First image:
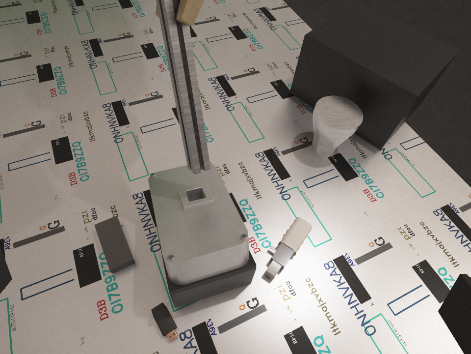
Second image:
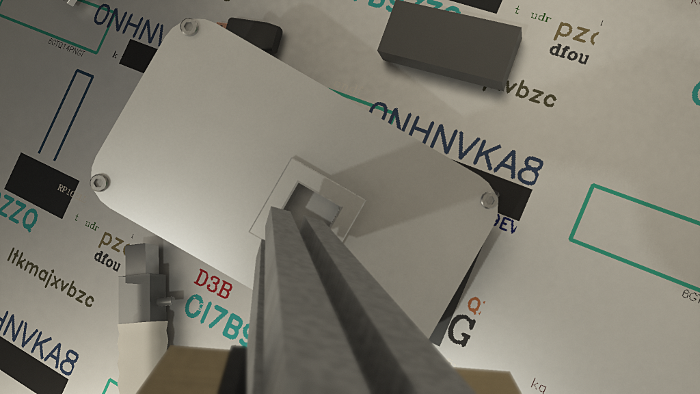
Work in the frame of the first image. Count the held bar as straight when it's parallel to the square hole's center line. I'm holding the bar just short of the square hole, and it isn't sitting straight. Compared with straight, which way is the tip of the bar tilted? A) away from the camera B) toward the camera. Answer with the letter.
B

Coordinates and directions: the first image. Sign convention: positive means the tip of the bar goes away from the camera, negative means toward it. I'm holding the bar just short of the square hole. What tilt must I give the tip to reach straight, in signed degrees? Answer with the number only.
7

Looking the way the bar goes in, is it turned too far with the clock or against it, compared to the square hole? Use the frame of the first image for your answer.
Against it

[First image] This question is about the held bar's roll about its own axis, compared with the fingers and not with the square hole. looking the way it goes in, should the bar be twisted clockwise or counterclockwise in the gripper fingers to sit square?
counterclockwise

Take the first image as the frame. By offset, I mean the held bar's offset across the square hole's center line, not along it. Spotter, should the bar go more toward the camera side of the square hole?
Yes

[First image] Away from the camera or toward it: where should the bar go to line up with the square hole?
Toward it

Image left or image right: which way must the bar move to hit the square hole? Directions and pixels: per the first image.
Image left
